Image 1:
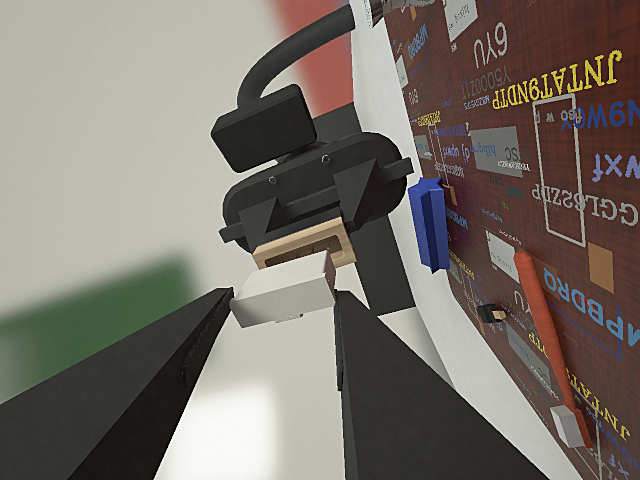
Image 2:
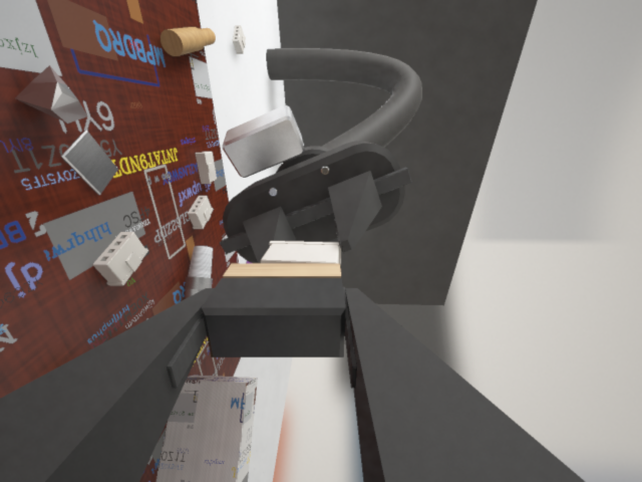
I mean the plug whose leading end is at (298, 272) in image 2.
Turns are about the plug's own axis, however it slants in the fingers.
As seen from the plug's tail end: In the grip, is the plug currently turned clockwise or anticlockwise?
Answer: anticlockwise

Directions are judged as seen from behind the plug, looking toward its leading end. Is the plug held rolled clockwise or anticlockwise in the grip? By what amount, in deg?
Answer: anticlockwise, 21°

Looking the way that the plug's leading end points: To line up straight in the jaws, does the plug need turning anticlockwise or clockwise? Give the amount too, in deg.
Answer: clockwise, 21°
